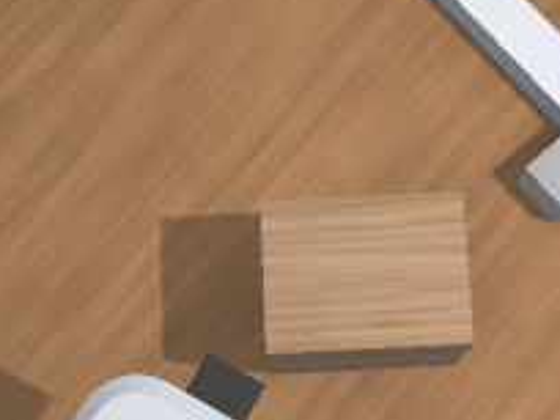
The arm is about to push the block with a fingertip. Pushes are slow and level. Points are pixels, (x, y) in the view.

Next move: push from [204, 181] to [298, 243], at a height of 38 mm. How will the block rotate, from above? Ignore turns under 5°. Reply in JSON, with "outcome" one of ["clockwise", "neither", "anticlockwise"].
{"outcome": "neither"}

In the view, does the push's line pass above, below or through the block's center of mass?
Through it

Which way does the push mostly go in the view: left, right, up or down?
right
